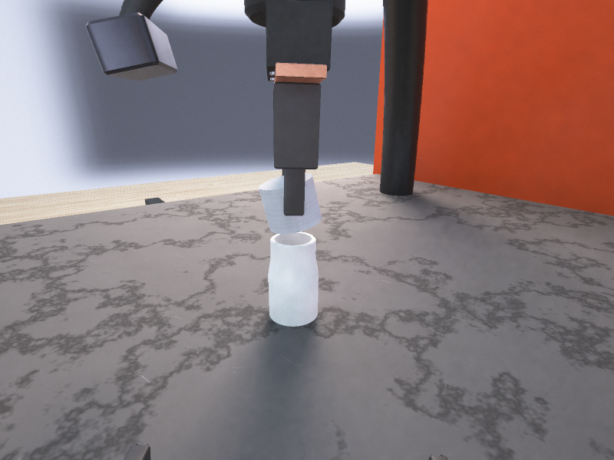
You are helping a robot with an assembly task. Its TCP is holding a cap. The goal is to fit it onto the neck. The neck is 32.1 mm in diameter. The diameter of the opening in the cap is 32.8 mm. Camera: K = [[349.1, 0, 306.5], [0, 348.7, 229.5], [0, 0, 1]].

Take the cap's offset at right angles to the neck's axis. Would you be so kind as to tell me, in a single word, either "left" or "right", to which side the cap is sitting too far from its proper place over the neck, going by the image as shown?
right
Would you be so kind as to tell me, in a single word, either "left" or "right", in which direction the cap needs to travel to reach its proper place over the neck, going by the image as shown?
left
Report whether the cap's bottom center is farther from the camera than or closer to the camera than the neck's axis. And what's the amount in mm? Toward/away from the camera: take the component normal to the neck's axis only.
Closer, 1.4 mm
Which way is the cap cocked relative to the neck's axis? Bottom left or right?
Right
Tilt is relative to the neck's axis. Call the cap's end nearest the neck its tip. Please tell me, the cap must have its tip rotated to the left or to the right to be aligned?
To the left.
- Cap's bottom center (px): (295, 223)
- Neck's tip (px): (293, 238)
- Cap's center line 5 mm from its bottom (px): (294, 216)
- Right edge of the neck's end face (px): (314, 238)
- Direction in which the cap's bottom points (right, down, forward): [0.21, 0.91, 0.36]
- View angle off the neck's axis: 70°
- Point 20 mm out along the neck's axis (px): (292, 211)
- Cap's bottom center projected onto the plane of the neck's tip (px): (295, 239)
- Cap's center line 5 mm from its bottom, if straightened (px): (295, 216)
